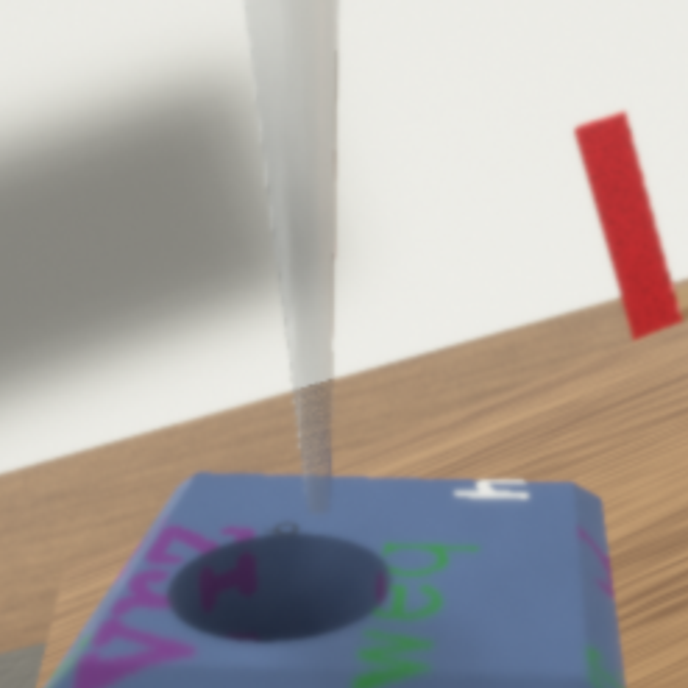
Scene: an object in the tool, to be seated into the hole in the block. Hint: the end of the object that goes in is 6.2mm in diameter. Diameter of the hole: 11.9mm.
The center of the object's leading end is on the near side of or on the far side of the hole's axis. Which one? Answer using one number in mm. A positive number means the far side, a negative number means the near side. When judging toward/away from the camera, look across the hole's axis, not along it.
+3.4
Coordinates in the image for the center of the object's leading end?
(319, 508)
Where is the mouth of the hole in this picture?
(281, 583)
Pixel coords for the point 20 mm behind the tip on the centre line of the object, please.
(298, 136)
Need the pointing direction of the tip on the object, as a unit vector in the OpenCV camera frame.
[-0.02, 0.90, 0.43]
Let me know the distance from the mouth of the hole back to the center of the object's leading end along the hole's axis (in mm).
2.7 mm
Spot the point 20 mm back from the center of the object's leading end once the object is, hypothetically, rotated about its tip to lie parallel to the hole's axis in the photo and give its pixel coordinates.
(298, 136)
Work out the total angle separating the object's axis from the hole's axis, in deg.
0°
